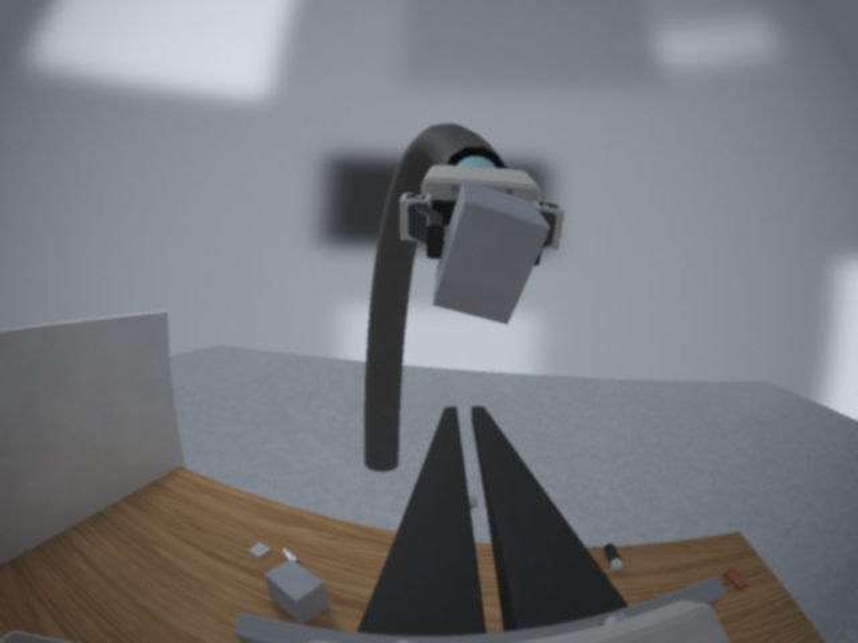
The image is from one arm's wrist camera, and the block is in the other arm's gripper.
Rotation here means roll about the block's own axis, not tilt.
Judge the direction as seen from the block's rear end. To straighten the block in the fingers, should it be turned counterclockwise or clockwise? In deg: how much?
14 degrees clockwise
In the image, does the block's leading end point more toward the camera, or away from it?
Toward
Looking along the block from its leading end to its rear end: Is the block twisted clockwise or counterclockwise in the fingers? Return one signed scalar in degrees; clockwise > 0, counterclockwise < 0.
14
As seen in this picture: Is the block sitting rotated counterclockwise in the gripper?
No
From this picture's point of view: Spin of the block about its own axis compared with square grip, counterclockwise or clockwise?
Clockwise
